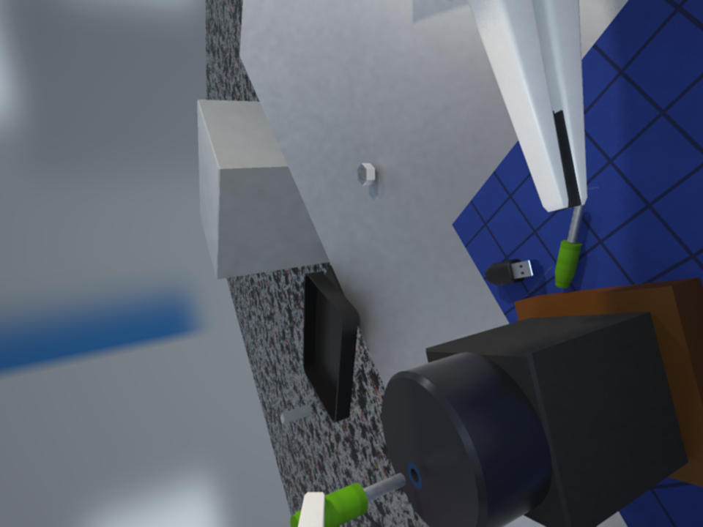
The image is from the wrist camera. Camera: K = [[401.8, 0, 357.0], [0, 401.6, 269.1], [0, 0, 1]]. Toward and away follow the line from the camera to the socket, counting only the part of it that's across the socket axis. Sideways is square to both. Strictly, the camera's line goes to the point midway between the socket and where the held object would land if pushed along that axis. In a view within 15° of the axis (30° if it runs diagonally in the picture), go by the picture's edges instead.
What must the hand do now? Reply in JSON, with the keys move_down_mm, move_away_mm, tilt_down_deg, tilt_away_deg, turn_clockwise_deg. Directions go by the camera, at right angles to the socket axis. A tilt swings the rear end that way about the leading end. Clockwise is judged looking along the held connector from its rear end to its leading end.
{"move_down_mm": 0.5, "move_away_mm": -0.4, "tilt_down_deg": 0, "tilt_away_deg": 12, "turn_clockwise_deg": 0}
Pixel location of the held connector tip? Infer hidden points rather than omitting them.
(402, 478)
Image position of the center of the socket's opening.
(414, 475)
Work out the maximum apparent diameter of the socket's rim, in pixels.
15 px
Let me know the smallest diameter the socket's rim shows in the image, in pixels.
6 px
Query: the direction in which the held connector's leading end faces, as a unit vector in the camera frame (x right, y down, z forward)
[0.81, -0.02, 0.59]
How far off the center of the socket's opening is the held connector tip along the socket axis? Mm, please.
4.3 mm
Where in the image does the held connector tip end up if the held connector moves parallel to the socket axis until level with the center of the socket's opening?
(413, 473)
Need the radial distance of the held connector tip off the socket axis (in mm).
0.7 mm
